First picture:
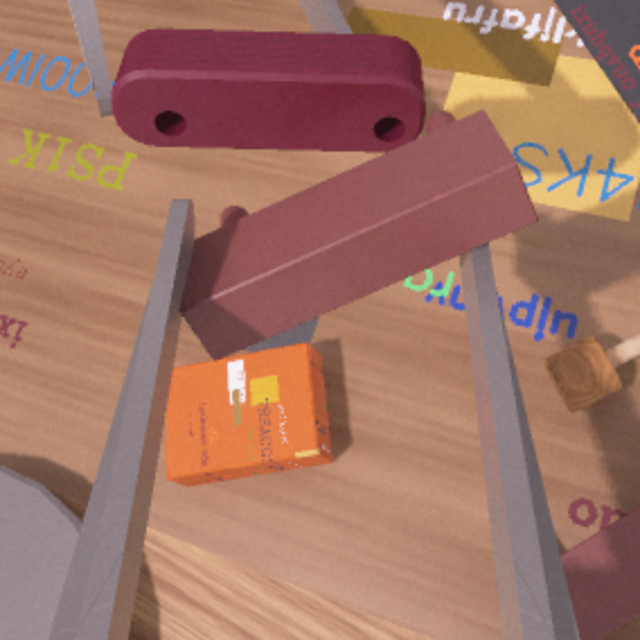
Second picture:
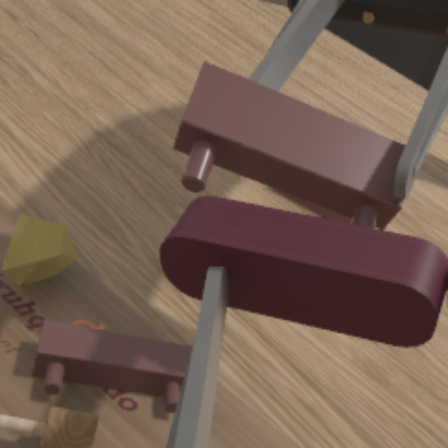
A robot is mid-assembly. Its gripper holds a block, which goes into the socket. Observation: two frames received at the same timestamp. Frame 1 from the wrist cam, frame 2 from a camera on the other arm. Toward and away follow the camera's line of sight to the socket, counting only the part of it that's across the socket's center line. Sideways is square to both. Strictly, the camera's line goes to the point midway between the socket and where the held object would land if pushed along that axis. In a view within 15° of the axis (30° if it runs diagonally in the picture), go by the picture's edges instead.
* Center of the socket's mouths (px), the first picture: (280, 126)
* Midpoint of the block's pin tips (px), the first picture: (336, 171)
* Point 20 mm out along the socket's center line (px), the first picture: (274, 192)
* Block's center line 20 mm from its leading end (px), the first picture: (348, 223)
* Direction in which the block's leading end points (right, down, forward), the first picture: [-0.12, -0.49, 0.86]
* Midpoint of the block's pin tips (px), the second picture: (278, 218)
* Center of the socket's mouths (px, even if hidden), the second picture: (306, 251)
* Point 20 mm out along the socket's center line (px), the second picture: (332, 200)
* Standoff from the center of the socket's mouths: 11 mm
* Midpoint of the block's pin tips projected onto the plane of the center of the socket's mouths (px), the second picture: (261, 247)
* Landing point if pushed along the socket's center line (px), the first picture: (336, 135)
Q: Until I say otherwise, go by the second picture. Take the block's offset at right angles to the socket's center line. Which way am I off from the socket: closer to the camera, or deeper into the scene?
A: Deeper into the scene.
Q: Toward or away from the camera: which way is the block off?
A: Away from the camera
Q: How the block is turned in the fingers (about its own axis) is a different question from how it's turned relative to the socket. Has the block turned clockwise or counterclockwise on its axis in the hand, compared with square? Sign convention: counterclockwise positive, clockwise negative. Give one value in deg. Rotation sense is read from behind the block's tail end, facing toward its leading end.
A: +25.6
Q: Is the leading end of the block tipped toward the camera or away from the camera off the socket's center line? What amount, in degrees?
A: 9.7 deg away
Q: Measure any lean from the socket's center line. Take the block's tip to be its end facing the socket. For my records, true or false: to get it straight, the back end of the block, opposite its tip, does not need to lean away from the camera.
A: False
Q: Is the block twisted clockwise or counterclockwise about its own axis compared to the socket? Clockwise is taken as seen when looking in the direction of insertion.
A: Counterclockwise
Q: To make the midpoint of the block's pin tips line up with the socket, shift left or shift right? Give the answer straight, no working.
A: Right
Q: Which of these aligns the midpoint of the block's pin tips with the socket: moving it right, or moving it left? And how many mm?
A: 10 mm right
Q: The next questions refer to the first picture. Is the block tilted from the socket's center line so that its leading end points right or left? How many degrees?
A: 6.2 deg left
